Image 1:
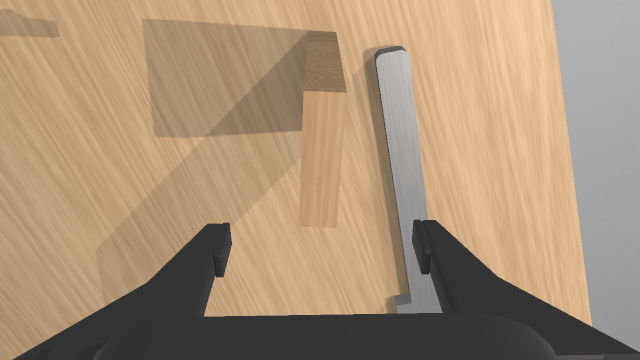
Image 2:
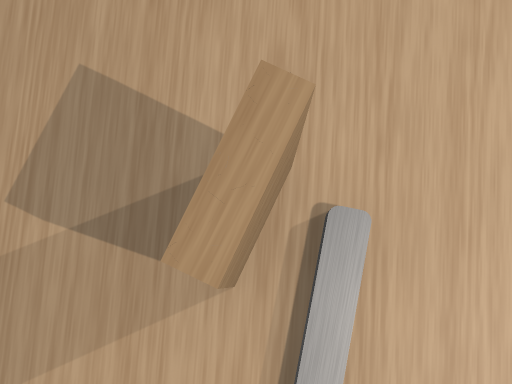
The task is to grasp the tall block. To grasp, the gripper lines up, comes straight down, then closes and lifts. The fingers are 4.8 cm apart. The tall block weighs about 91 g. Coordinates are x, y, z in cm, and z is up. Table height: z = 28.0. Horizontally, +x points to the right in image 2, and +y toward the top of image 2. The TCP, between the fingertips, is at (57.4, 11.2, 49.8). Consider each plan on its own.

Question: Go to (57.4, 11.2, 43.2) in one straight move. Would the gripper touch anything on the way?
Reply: No.

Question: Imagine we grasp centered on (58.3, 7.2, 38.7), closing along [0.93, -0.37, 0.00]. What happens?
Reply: A finger hits the tall block on the way in.

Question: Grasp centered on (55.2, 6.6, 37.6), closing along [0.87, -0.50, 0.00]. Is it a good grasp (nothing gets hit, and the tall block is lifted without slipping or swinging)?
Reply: Yes

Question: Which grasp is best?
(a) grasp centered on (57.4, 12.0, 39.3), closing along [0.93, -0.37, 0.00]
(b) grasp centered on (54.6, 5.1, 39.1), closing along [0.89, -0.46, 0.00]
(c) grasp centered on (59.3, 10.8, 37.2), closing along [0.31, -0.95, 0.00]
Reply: (a)

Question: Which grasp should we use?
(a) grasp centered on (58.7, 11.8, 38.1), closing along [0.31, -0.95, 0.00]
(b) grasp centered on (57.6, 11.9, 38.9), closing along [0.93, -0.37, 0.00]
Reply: (b)

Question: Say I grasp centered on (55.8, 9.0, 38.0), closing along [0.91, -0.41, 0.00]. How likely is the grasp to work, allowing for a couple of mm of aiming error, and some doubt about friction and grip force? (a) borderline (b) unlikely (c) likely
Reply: c

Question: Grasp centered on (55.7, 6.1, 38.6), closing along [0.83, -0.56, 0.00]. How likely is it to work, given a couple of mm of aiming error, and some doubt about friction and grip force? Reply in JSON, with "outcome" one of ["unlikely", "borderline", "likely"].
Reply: {"outcome": "likely"}

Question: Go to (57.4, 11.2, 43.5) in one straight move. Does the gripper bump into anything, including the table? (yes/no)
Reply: no

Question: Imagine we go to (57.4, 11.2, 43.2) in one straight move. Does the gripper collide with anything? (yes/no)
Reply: no

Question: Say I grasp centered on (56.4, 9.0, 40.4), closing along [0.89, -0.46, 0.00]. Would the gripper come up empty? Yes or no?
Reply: No
